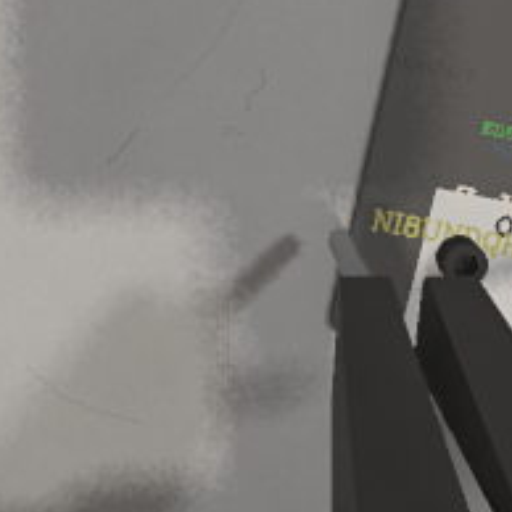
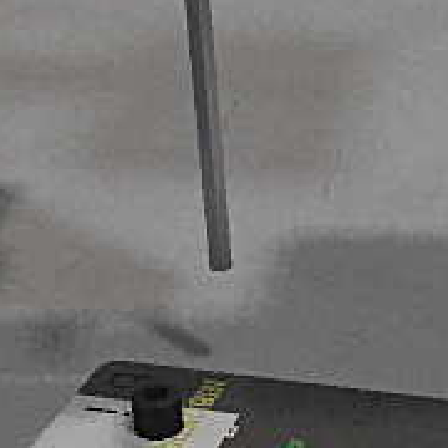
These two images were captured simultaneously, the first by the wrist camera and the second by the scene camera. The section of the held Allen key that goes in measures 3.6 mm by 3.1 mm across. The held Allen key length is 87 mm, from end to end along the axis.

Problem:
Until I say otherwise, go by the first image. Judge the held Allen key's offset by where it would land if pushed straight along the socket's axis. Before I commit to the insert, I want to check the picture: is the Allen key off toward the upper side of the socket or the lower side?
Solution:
It's off toward the upper side in the picture.
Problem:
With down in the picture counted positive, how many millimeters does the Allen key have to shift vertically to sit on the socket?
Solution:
6 mm
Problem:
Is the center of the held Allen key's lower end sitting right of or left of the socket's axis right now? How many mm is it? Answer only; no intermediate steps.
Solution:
left, 19 mm
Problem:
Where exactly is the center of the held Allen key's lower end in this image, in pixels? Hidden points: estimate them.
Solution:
x=340, y=239
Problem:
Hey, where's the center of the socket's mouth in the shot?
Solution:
x=465, y=266
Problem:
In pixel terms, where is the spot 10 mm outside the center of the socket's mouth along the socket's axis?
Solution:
x=482, y=286
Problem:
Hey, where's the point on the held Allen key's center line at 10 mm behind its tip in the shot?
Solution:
x=349, y=258
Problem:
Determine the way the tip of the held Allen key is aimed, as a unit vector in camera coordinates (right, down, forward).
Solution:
[0.00, -0.23, 0.97]
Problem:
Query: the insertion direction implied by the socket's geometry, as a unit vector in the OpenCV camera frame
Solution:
[0.00, -0.23, 0.97]
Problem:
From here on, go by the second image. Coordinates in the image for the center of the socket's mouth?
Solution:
x=155, y=393
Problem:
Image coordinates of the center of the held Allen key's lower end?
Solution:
x=221, y=267
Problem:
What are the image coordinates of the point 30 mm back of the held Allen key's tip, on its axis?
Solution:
x=202, y=61
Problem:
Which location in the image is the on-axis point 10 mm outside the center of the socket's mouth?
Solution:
x=147, y=327
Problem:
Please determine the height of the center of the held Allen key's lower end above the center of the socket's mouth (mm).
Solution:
9 mm
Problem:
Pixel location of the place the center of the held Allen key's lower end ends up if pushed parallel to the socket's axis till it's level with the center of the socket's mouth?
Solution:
x=226, y=325
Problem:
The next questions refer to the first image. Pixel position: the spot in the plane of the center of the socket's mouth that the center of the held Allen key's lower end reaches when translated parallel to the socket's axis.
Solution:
x=332, y=223
